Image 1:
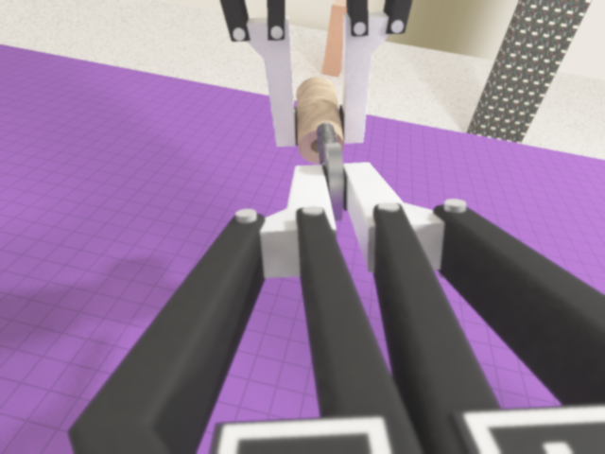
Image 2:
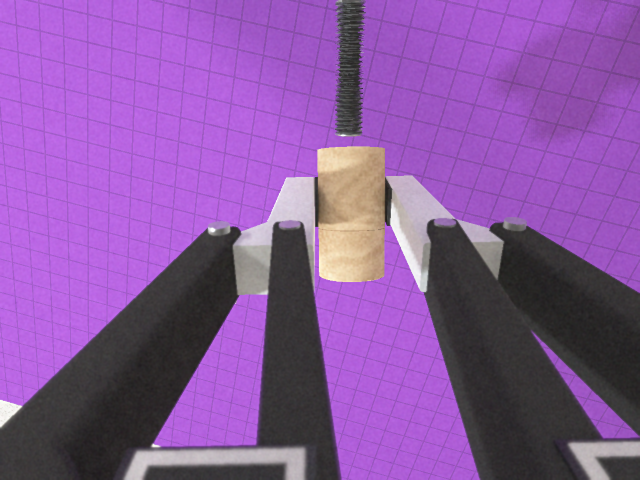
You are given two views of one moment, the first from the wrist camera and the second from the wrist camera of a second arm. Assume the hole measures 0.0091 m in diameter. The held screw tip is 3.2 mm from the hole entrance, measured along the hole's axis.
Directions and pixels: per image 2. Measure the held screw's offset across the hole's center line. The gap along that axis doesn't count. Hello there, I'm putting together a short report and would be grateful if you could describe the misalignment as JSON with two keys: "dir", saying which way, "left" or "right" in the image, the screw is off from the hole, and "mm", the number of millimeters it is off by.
{"dir": "left", "mm": 1}
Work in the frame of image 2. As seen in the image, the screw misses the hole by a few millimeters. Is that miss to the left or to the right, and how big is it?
To the left, 1 mm
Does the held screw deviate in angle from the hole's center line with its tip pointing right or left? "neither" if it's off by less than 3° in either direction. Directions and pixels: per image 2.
neither
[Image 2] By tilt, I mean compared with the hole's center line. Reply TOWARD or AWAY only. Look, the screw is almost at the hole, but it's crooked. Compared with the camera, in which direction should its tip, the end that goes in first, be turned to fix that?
TOWARD
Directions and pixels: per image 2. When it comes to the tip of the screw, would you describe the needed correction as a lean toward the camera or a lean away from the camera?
Toward
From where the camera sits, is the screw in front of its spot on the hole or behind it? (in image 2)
in front
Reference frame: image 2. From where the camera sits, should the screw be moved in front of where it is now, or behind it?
behind
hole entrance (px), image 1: (321, 147)
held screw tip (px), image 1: (325, 130)
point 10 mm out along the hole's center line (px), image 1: (322, 162)
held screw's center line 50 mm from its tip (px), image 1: (335, 195)
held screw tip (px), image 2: (348, 134)
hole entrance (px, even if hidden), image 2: (351, 149)
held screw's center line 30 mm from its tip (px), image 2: (350, 14)
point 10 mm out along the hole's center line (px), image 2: (350, 116)
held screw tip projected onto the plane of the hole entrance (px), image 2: (348, 146)
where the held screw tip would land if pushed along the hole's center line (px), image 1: (324, 125)
